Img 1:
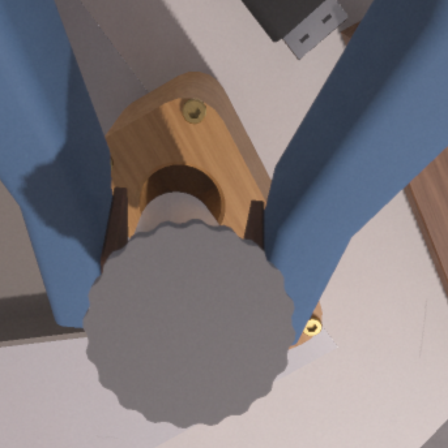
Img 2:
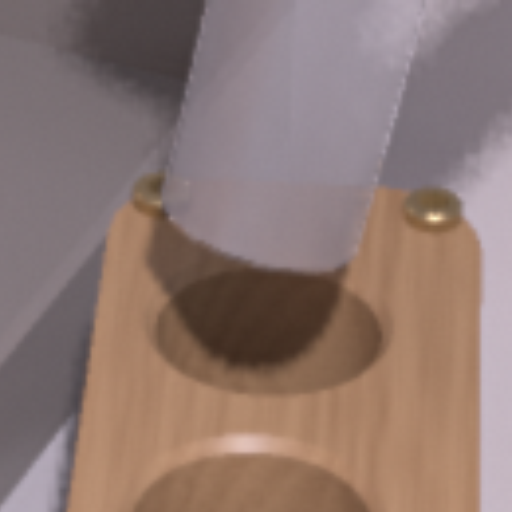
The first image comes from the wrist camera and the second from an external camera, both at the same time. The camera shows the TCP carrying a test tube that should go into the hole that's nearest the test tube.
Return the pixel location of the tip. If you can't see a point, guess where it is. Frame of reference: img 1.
(176, 230)
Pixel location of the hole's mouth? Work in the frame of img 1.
(179, 206)
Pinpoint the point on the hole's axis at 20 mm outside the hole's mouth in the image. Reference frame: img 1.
(174, 232)
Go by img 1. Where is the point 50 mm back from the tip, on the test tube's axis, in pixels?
(180, 261)
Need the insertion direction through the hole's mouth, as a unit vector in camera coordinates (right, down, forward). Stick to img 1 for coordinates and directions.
[0.05, -0.48, 0.88]
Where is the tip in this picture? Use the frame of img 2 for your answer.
(257, 231)
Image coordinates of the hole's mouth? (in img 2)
(268, 322)
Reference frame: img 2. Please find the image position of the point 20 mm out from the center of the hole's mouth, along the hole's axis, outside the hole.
(273, 153)
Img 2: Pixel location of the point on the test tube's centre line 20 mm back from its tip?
(306, 43)
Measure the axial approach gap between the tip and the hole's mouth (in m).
0.012 m
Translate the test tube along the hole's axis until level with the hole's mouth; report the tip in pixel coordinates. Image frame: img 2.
(255, 332)
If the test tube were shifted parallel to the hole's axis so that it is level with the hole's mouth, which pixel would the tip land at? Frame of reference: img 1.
(179, 214)
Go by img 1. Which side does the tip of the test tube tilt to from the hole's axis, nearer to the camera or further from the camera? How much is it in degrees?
further, 16°
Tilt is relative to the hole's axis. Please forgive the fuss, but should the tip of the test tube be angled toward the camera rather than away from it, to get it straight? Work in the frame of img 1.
Yes
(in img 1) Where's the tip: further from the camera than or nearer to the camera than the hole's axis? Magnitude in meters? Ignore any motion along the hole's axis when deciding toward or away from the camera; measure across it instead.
further, 0.002 m
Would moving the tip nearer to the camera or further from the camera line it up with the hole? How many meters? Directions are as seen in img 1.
nearer, 0.002 m
